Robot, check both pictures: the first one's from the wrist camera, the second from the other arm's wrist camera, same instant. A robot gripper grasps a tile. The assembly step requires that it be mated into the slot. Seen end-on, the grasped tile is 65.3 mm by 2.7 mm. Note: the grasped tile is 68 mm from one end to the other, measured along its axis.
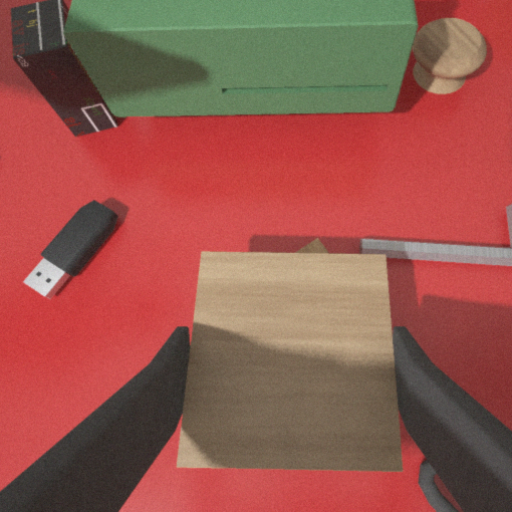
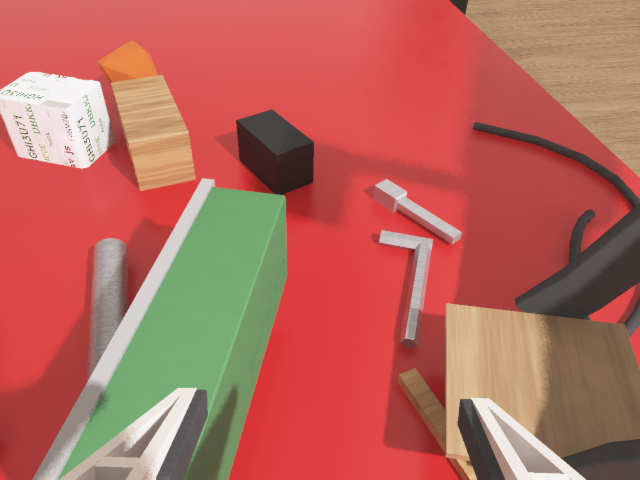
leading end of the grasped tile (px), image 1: (293, 254)
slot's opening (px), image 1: (304, 89)
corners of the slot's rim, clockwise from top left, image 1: (221, 88), (388, 84), (386, 90), (222, 94)
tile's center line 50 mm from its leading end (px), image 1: (290, 402)
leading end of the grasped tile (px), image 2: (445, 370)
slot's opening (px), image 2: (266, 320)
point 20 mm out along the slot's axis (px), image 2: (319, 327)
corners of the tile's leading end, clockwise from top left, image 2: (445, 303), (446, 452), (444, 456), (444, 308)
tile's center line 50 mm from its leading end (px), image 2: (591, 390)
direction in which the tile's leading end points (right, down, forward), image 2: [-0.98, -0.10, 0.14]
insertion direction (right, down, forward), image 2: [-0.99, -0.12, 0.10]
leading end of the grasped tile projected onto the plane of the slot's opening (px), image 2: (263, 343)
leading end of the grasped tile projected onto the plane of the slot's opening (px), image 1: (293, 103)

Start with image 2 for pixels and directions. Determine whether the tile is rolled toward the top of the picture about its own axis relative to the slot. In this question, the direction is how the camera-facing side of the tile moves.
yes

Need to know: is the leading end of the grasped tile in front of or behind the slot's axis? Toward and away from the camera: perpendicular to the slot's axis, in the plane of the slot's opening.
behind

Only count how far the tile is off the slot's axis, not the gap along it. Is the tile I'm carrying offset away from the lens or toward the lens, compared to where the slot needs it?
It's offset away from the lens.

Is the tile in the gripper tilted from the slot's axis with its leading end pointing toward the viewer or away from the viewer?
away

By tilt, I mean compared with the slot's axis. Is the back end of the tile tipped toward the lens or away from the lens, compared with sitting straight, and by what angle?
Toward the lens, 2.6°

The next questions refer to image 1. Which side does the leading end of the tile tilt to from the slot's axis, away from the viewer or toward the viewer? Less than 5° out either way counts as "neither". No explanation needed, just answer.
neither
